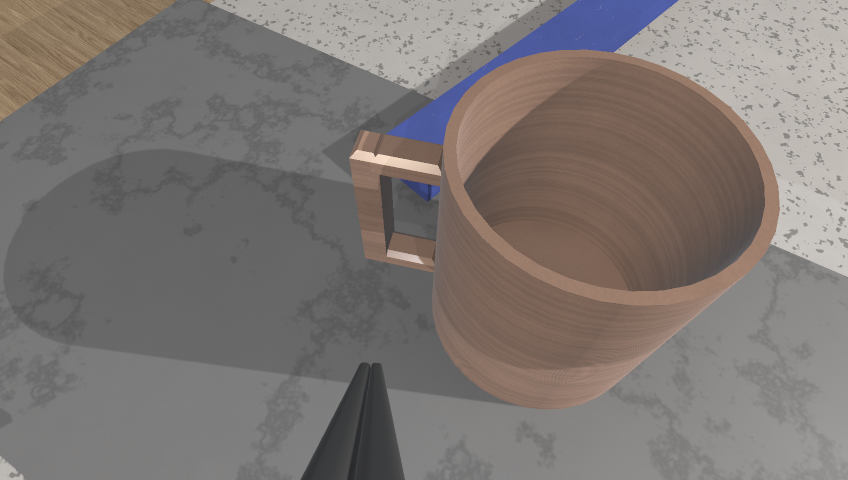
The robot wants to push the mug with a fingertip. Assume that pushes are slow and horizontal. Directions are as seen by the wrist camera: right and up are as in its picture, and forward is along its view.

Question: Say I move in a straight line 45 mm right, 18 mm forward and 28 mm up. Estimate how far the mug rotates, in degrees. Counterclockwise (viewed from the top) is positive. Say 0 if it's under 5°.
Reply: 9

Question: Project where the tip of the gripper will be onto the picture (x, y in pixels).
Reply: (547, 264)

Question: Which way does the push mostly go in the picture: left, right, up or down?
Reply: right

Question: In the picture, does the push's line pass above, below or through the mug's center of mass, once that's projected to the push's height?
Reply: Below it
